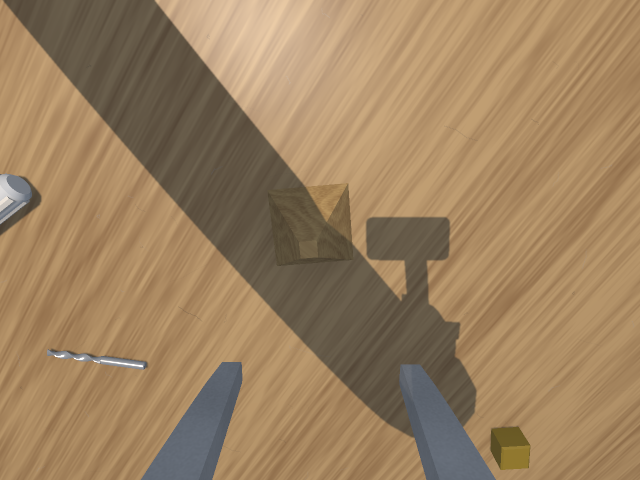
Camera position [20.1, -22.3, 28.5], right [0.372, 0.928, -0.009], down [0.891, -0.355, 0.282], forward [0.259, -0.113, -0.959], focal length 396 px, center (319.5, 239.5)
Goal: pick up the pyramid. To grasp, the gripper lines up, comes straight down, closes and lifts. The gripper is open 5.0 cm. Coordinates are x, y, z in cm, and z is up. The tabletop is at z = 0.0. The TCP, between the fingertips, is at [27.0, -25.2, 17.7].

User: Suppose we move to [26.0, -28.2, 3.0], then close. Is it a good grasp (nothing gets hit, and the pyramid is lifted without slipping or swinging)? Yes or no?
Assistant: No
